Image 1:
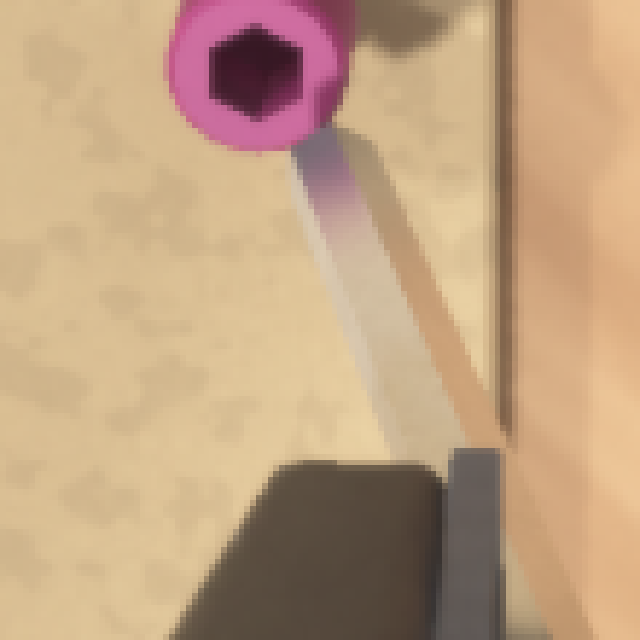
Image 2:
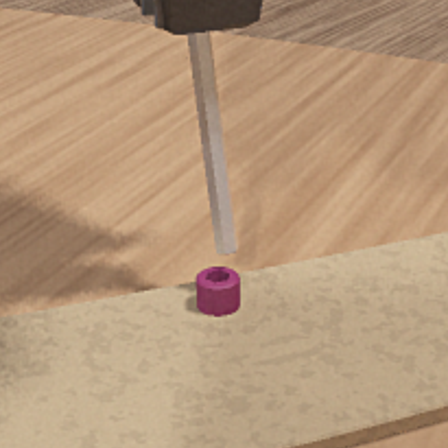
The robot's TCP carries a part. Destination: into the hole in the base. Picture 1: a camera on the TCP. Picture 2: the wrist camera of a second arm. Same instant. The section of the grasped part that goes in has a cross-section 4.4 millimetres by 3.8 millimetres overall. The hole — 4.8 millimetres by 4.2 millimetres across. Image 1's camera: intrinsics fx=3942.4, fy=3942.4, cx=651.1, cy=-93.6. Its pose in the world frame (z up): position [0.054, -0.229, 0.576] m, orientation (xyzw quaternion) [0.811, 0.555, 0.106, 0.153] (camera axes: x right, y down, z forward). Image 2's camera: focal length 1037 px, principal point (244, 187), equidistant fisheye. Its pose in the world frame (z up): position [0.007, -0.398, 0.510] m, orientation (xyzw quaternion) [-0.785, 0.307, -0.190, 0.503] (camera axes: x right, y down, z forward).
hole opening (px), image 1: (256, 73)
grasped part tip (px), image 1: (330, 165)
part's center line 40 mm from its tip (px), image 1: (515, 608)
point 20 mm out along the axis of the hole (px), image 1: (210, 276)
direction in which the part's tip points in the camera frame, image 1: [-0.24, -0.33, 0.92]
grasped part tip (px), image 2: (227, 251)
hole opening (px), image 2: (217, 276)
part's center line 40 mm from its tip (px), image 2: (199, 39)
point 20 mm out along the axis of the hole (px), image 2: (215, 177)
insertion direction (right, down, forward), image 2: [0.01, 0.91, 0.42]
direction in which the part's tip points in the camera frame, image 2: [0.12, 0.97, 0.22]
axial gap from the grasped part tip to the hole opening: 2.8 mm
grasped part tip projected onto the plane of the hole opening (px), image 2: (227, 264)
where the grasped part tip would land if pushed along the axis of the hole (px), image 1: (335, 138)
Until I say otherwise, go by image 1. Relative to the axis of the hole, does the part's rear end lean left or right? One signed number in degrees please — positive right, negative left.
+13
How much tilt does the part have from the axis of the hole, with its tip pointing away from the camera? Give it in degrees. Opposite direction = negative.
+5
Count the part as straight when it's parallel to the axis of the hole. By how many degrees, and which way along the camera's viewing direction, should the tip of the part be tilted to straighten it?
5° toward the camera
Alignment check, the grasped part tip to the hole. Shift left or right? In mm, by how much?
left, 4.0 mm
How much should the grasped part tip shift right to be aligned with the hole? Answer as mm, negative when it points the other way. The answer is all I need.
-4.0
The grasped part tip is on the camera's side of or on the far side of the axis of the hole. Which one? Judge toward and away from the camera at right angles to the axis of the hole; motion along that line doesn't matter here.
far side
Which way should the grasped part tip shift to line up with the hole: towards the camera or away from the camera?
towards
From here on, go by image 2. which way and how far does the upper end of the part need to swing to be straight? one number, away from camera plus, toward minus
-12°
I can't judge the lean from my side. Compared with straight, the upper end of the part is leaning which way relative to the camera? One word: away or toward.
away
